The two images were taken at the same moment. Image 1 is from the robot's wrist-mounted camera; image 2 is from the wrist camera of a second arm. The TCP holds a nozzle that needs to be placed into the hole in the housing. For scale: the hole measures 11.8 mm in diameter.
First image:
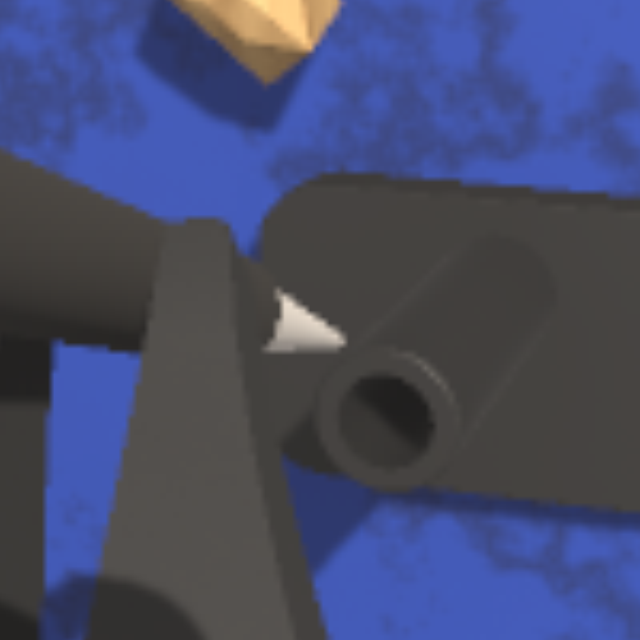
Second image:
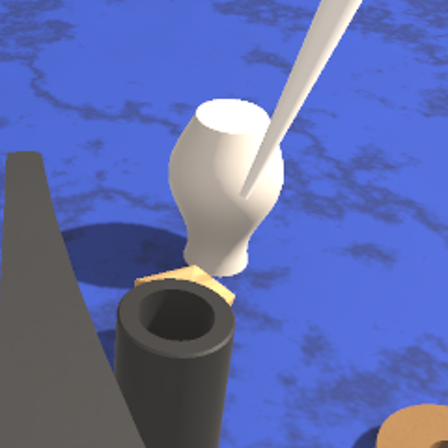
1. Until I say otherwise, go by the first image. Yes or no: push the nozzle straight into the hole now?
No. Tilt the nozzle's tail end 7.8 degrees left and 19.9 degrees toward the bottom of the picture, pivoting on its leading end. Move the nozzle 14 mm toward the bottom of the picture. Then push it straight in.

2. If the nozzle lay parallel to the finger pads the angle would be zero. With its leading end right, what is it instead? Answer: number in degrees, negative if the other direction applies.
0.0

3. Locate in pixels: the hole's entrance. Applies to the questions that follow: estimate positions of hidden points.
(385, 422)

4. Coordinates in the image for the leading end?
(338, 341)

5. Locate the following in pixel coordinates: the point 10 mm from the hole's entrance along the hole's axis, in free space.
(359, 451)

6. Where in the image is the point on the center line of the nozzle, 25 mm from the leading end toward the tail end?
(291, 327)

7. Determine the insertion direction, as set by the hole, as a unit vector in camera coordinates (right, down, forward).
[0.18, -0.21, 0.96]

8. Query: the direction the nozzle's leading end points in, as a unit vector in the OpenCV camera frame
[0.03, 0.13, 0.99]

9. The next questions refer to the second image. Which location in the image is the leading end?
(243, 196)

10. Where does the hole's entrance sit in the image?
(176, 314)

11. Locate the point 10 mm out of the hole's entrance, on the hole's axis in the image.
(181, 261)

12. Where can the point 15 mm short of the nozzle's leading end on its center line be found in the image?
(286, 110)

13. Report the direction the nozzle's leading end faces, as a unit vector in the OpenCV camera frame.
[-0.36, 0.86, 0.36]

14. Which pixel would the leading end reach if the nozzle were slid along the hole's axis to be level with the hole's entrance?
(233, 272)

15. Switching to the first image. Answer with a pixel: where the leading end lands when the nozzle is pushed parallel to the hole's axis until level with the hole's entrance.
(378, 303)

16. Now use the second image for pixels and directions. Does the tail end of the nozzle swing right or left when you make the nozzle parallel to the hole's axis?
Left
